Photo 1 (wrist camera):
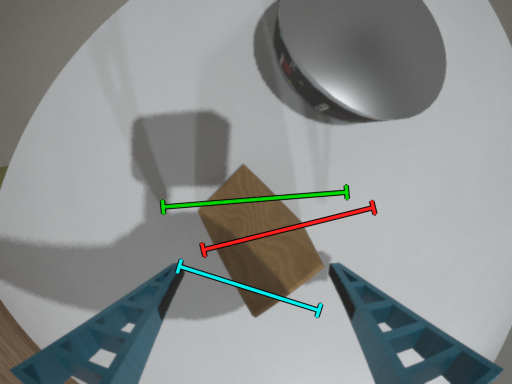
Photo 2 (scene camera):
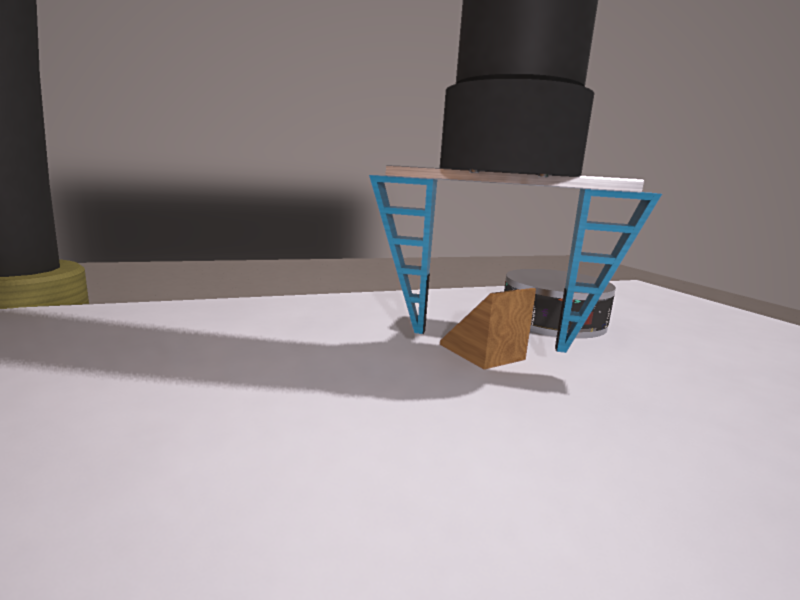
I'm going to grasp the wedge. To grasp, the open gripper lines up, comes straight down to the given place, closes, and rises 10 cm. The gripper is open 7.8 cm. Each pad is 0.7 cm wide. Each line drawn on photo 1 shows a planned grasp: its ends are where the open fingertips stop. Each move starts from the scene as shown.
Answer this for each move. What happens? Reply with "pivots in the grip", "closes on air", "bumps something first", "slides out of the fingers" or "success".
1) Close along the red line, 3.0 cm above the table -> slides out of the fingers
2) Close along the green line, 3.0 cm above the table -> closes on air
